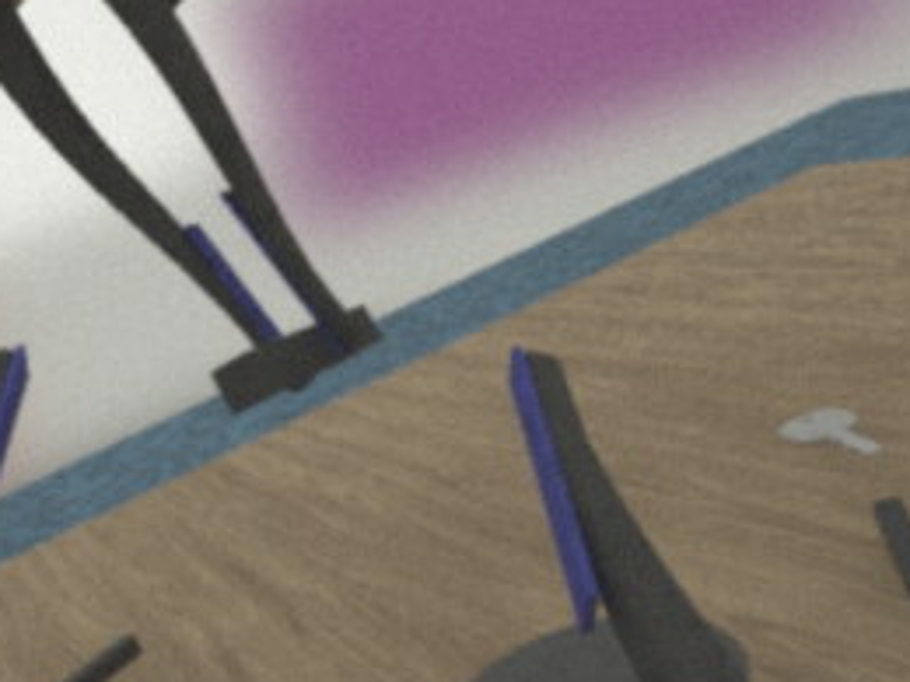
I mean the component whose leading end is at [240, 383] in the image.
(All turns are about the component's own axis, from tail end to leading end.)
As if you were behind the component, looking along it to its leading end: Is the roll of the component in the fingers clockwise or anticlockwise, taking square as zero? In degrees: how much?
Anticlockwise, 9.1 degrees
